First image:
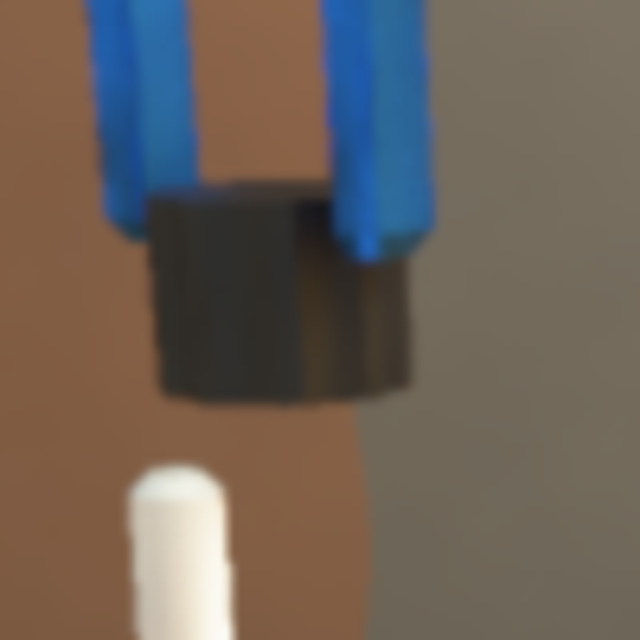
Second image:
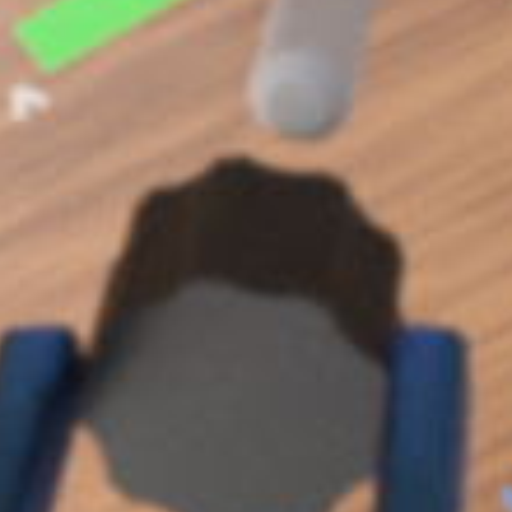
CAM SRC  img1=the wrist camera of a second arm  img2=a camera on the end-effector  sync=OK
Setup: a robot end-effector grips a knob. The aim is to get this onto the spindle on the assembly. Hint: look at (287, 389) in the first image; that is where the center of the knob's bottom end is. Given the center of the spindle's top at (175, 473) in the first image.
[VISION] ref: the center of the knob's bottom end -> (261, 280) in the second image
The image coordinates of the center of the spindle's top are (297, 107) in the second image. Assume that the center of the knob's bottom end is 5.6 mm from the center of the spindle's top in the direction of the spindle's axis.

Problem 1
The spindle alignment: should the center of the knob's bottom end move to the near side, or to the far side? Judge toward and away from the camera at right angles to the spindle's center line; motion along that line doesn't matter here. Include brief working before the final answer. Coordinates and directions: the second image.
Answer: The second image: leading end at (261, 280), spindle at (297, 107)
The first image: leading end at (287, 389), spindle at (175, 473)
Let g be the gap along the axis, d the offset away from the second image's camera, and s the offset to the right in the second image
s ≈ 0.6 mm
In the second image it looks 12.3 mm out along the axis: 0.51 g + 0.86 d = 12.3
In the first image it looks 6.6 mm out along the axis: 0.98 g + 0.09 d + 0.17 s = 6.6
Solving: g = 5.6 mm, d = 11.0 mm
Answer: near side
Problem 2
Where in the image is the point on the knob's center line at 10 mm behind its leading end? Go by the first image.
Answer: (279, 265)
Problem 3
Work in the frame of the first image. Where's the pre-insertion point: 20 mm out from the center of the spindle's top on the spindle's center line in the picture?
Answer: (160, 219)
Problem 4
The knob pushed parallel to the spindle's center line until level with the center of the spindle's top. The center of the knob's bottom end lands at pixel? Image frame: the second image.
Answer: (272, 237)
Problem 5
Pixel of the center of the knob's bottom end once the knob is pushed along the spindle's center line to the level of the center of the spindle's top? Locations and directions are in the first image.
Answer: (290, 457)
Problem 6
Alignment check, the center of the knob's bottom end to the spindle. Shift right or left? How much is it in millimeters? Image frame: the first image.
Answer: left, 9.4 mm
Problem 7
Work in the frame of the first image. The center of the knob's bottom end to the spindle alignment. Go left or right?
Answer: left
